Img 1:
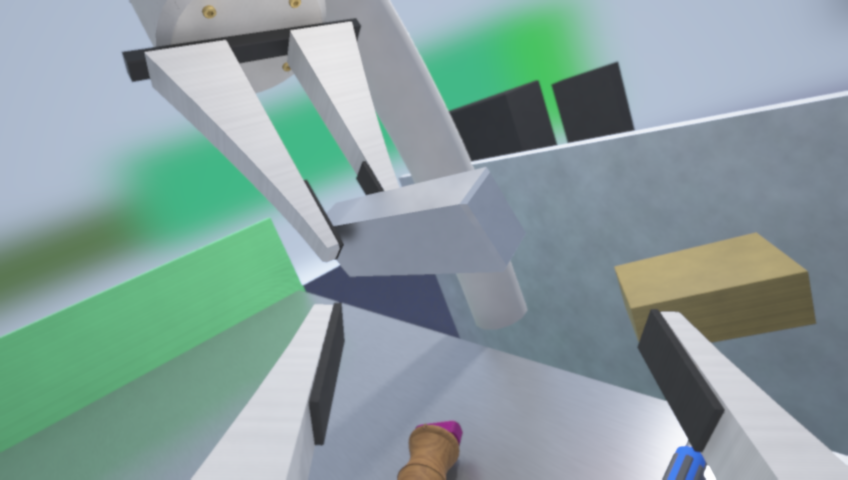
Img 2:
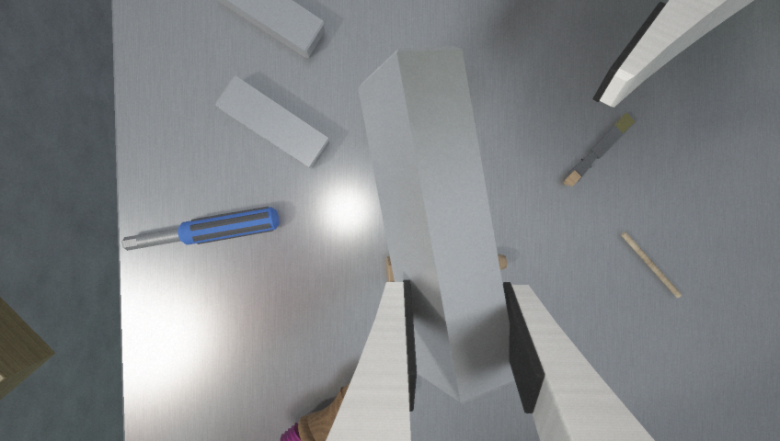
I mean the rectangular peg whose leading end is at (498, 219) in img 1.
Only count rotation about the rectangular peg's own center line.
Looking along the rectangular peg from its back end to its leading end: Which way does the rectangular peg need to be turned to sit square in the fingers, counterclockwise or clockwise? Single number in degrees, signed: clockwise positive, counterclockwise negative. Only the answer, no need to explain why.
-22
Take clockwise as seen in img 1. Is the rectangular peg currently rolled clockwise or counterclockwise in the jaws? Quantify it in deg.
counterclockwise, 22°
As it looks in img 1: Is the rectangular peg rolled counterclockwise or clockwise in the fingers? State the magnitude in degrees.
counterclockwise, 22°
